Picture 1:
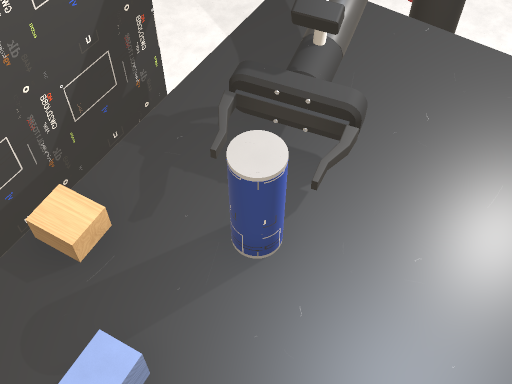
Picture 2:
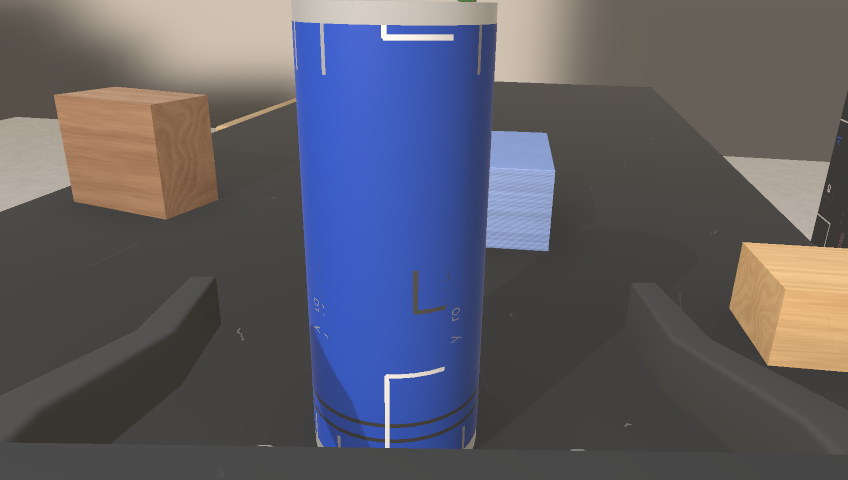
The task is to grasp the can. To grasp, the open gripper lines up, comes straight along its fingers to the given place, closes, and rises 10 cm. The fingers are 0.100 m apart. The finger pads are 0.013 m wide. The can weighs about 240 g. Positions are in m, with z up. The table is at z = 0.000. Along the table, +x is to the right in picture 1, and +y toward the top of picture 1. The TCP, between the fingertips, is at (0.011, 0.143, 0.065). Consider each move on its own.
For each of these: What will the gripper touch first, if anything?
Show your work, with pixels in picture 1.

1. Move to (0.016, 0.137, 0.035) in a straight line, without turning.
Path of the gripper's tip: (262, 169) to (267, 192)
Height above the table: 0.065 m to 0.035 m
Nothing is in the way.
Answer: Nothing

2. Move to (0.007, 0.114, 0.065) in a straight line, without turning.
Path of the gripper's tip: (262, 169) to (259, 193)
Height above the table: 0.065 m to 0.065 m
Nothing is in the way.
Answer: Nothing
